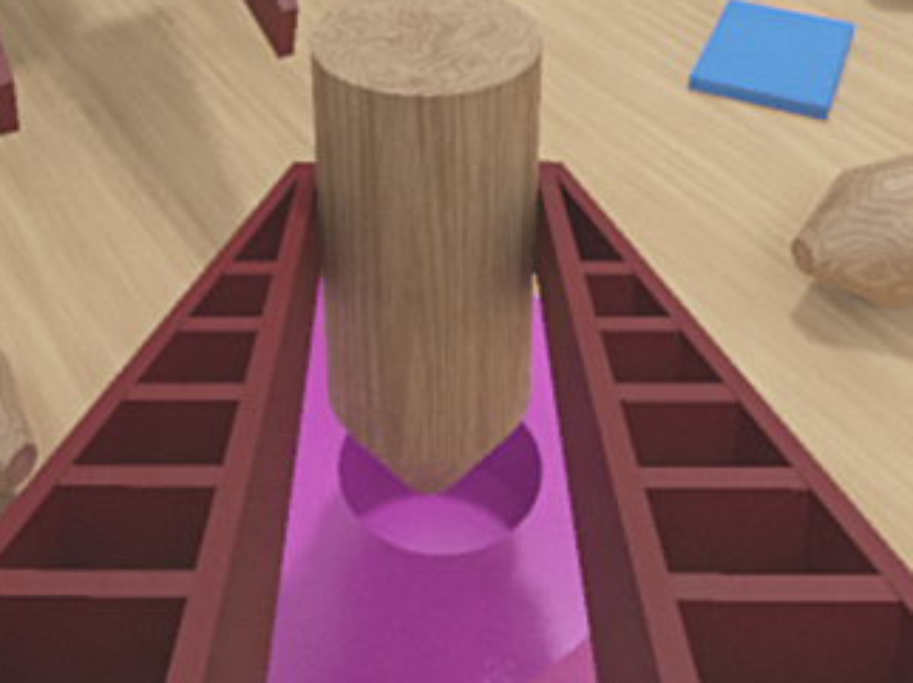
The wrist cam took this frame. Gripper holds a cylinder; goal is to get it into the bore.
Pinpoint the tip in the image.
(429, 474)
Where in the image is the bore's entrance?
(439, 463)
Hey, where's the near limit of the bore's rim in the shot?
(440, 554)
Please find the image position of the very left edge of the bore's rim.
(337, 462)
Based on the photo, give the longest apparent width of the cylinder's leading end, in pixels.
50
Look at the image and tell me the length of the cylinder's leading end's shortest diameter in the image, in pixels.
40
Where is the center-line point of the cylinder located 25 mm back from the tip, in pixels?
(428, 332)
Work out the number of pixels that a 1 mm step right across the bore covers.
6.8
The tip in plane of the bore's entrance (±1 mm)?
no
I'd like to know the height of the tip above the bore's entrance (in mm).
4
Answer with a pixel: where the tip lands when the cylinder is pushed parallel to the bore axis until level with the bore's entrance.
(429, 493)
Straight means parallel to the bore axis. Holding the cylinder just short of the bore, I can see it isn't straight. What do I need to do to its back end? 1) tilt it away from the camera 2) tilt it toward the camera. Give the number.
2
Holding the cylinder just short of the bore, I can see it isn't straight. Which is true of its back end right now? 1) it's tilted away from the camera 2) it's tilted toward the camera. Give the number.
1
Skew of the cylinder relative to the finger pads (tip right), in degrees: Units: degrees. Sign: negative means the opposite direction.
0
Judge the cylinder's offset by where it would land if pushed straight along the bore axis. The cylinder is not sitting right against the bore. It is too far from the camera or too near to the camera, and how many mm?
Too near to the camera, by 5 mm.
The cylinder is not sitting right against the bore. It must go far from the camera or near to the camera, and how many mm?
Far from the camera, by 5 mm.
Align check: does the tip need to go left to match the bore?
no
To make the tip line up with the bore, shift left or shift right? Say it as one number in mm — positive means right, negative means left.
2
